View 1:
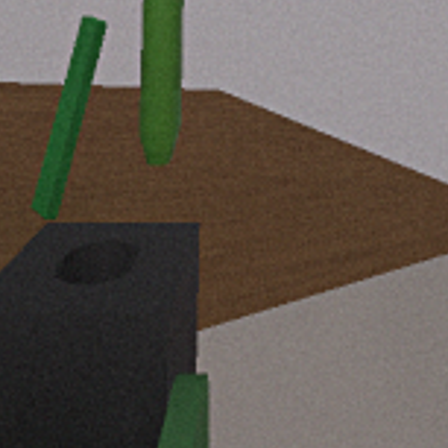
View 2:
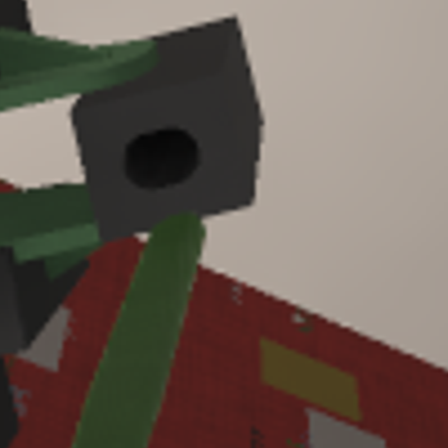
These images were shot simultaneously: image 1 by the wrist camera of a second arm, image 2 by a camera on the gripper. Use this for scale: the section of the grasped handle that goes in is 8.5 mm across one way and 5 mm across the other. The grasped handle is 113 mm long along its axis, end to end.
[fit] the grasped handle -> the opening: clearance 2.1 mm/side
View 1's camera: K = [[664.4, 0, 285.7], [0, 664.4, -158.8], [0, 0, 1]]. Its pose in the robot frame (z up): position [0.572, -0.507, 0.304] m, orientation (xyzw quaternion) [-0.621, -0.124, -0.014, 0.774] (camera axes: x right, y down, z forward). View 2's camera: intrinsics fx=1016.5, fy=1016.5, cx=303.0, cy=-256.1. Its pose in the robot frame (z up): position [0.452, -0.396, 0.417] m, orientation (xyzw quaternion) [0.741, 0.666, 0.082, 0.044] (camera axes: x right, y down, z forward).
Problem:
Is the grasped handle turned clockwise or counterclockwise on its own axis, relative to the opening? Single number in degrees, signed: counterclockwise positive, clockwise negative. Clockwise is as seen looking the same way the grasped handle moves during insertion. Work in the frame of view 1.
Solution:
+1
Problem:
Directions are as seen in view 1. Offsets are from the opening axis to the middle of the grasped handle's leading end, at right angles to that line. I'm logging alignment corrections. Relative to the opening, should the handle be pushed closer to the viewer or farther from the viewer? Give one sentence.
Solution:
It should be pushed closer to the viewer.
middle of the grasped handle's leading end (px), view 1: (159, 159)
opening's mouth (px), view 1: (98, 260)
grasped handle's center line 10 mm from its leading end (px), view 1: (161, 80)
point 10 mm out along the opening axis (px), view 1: (103, 173)
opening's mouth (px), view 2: (160, 158)
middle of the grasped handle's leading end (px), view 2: (181, 223)
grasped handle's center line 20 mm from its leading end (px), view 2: (159, 291)
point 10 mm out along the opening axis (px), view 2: (151, 183)
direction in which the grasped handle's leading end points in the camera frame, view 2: [0.02, 0.03, 1.00]
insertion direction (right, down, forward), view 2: [0.00, 0.03, 1.00]
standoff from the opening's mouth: 11 mm
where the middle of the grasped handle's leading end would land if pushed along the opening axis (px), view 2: (189, 193)
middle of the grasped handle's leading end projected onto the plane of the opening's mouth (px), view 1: (156, 250)
